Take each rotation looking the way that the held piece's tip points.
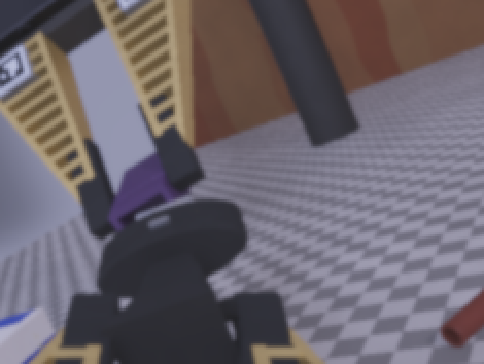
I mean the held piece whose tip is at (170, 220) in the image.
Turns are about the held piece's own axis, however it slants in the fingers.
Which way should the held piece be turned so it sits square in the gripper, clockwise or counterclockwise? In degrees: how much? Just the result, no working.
clockwise, 21°
